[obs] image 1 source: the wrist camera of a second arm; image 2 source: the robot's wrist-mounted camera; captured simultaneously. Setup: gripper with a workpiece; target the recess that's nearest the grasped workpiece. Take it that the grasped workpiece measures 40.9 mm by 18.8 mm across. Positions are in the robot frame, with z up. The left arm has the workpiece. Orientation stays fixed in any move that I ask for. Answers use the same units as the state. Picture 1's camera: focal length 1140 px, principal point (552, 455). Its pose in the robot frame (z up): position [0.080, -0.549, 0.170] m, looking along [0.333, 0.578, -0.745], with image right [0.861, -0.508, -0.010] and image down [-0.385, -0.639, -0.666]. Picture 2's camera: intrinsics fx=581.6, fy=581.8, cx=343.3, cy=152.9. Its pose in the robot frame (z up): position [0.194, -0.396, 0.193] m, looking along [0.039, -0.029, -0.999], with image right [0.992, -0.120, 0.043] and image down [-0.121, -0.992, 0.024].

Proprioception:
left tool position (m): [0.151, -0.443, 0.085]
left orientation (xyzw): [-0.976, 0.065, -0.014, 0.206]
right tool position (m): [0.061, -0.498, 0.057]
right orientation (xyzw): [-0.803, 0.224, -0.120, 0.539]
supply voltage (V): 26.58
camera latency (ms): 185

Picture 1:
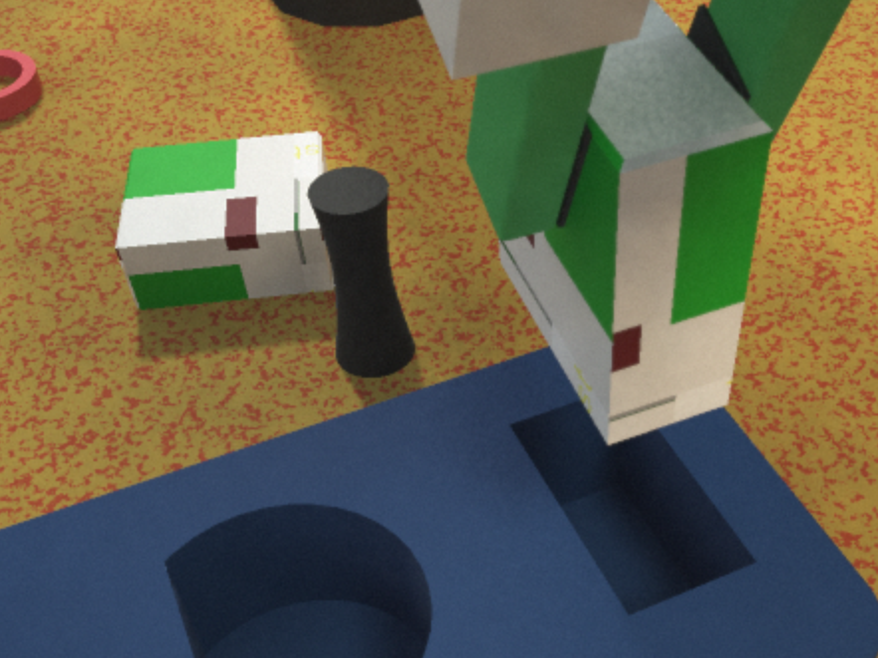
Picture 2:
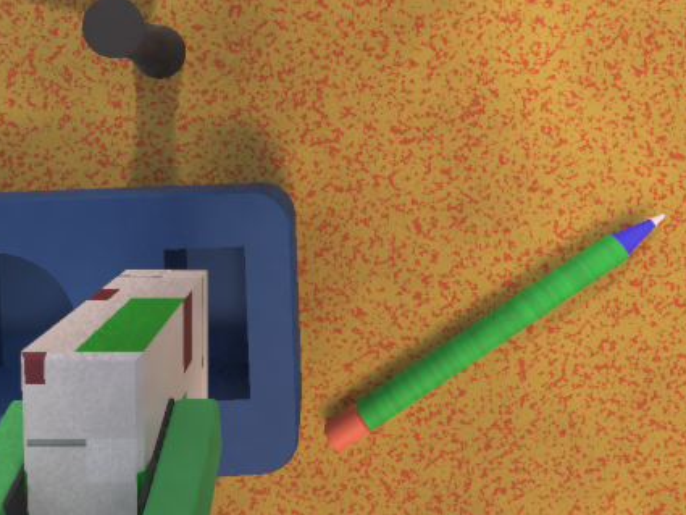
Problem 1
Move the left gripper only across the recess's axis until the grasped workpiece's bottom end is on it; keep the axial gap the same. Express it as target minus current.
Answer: [0.002, -0.004, 0.000]

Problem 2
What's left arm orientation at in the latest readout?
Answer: [-0.976, 0.065, -0.014, 0.206]
